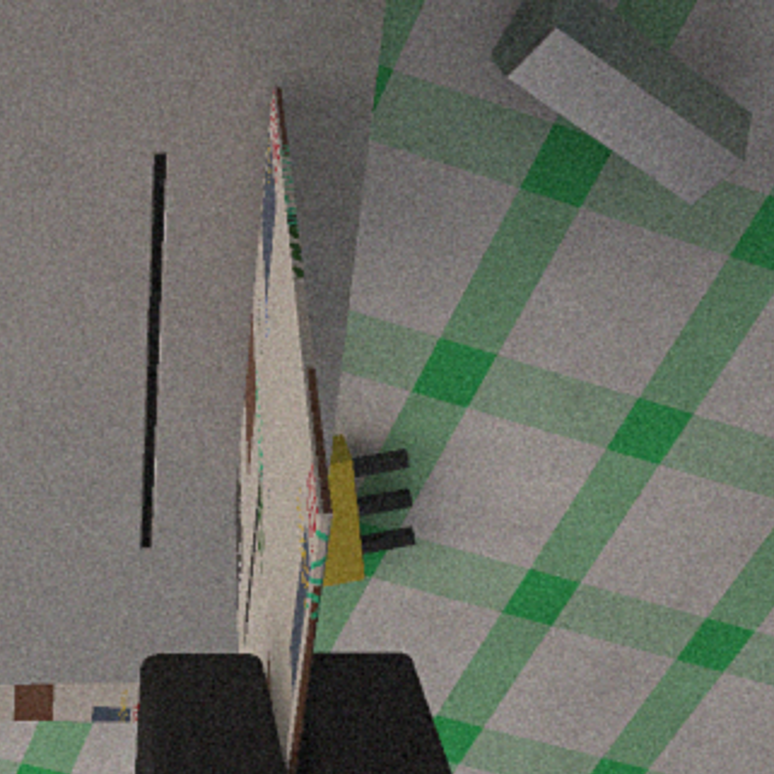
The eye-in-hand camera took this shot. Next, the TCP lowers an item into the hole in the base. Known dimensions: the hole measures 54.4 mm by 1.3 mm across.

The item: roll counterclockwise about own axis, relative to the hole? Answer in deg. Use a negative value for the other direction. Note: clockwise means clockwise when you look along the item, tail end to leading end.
-1

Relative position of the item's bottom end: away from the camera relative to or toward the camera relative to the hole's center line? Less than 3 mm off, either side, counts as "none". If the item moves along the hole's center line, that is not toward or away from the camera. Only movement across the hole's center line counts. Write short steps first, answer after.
Leading end at (256, 311), hole at (153, 368)
Gap along the axis ≈ 0.4 mm
Pushed straight in, it lands at (255, 309)
Its miss has a component of 32.6 px toward the camera
Scale that way ≈ 7.29 px/mm
Offset = 32.6 / 7.29 = 4.5 mm
Answer: Toward

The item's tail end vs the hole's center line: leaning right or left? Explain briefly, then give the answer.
Leading end at (256, 311)
50 mm back along its center line: (268, 544)
If it were straight, that would be at (326, 542)
The difference has a component of 56.8 px left
At about 10.91 px/mm, that's 56.8 / 10.91 = 5.2 mm
Its tail end leans asin(5.2 / 50) = 6° that way, so its leading end points right
Answer: Left
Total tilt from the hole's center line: 6°
